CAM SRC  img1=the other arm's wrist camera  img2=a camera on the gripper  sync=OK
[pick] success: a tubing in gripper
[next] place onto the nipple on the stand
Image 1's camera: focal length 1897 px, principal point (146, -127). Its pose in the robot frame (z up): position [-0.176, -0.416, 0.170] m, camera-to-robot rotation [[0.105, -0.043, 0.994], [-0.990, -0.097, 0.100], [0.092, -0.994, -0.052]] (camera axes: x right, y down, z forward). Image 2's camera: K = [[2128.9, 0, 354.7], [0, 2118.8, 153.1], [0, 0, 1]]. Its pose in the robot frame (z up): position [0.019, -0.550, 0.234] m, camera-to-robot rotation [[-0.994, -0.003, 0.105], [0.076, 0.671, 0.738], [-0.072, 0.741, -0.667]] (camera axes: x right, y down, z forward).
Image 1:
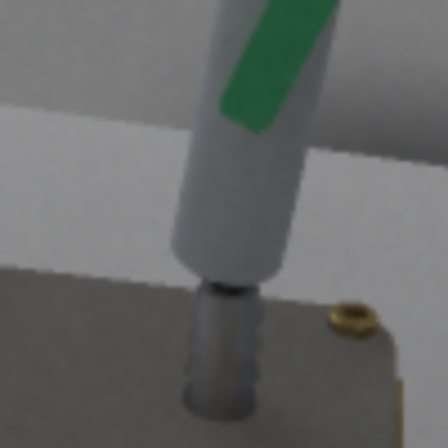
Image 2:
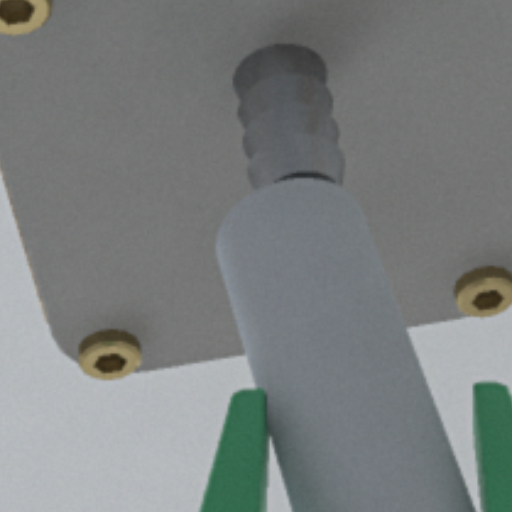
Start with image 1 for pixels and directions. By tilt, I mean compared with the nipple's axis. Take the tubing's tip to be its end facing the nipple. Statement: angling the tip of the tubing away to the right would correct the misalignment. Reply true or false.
true
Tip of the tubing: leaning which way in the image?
Left
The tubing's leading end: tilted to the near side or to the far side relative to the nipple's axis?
far side
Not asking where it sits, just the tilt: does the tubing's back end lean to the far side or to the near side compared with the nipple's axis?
near side
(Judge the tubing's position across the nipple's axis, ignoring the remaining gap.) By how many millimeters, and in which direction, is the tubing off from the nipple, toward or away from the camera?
2 mm away from the camera
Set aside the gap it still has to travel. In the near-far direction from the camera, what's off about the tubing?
It's too far from the camera.
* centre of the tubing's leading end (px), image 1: (226, 253)
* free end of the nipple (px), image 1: (229, 285)
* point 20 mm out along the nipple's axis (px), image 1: (243, 128)
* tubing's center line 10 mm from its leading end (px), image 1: (241, 181)
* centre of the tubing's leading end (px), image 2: (289, 234)
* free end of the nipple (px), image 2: (301, 198)
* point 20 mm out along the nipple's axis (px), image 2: (334, 375)
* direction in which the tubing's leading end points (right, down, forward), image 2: [-0.24, -0.63, 0.74]
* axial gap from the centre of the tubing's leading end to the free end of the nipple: 3 mm
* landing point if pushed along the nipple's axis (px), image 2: (284, 206)
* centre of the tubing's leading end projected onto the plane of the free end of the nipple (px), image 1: (224, 278)
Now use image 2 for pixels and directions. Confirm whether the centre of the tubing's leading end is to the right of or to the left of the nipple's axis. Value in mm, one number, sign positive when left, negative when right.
2
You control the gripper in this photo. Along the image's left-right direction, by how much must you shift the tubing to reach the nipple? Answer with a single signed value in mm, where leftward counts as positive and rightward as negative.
-2 mm
